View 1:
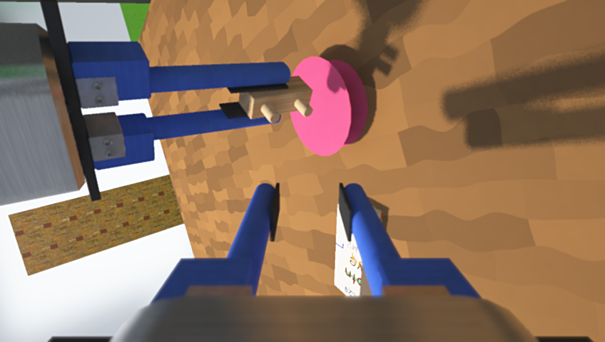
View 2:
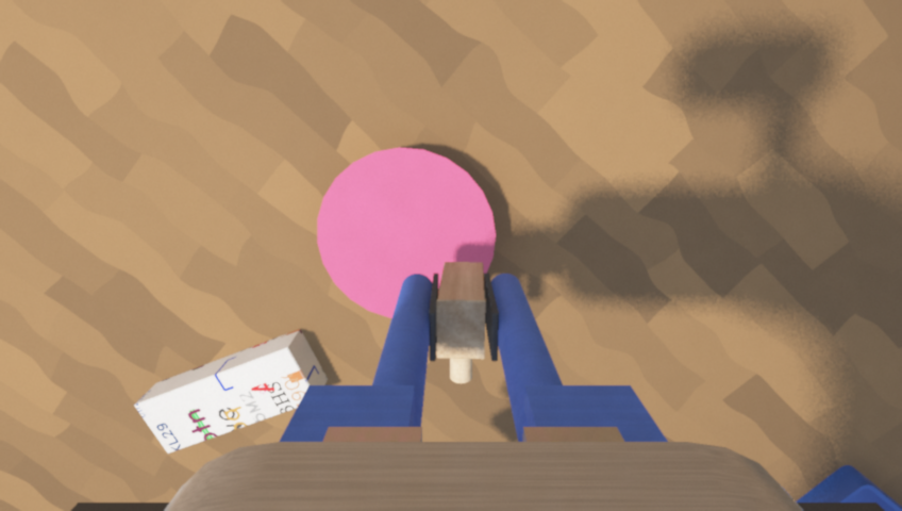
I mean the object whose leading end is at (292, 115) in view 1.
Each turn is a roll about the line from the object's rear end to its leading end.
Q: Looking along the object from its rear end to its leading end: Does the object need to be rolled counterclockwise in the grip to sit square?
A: yes
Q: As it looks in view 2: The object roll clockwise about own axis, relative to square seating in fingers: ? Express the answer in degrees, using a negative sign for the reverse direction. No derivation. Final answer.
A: 2
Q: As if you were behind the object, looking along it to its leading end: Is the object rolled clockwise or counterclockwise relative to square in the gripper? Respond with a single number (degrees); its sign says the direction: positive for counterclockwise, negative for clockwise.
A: -2
